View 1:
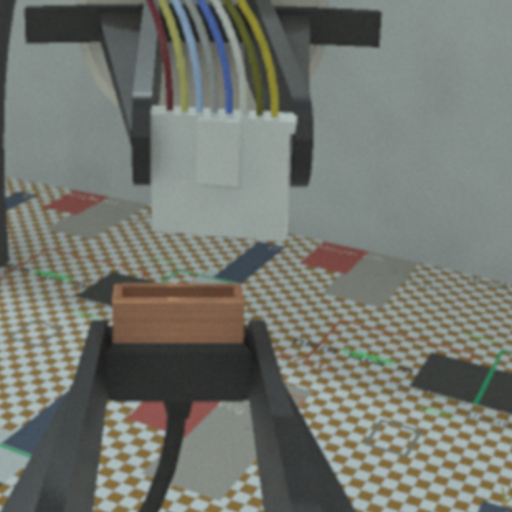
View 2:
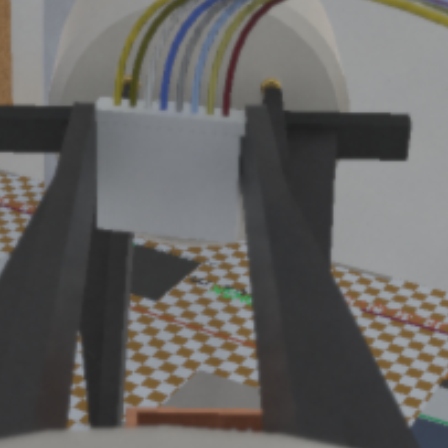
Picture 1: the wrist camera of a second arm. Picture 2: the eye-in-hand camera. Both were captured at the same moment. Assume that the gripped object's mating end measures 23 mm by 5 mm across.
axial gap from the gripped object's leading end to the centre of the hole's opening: 2.2 cm
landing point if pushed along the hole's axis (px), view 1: (217, 345)
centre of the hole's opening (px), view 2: (210, 422)
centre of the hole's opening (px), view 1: (178, 291)

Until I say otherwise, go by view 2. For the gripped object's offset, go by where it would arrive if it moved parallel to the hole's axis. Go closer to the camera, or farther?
Closer.
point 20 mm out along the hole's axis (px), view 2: (214, 314)
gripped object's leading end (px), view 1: (219, 232)
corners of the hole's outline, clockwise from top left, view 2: (136, 411), (282, 413), (284, 433), (135, 430)

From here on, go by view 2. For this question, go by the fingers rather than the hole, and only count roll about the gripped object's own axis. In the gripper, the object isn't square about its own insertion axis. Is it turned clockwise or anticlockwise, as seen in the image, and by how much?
clockwise, 11°

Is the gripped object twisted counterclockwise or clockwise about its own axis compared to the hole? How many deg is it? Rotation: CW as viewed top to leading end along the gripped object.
clockwise, 11 deg

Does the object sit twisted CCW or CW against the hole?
It sits twisted 11° CW.
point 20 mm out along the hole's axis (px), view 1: (178, 200)
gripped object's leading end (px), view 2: (168, 230)
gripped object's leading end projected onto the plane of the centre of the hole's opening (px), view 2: (165, 345)

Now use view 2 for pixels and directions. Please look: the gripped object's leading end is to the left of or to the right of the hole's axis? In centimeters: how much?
left, 0.8 cm
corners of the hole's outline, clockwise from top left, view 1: (122, 286), (234, 286), (235, 297), (121, 297)
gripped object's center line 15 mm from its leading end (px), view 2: (170, 146)
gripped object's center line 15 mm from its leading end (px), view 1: (221, 149)
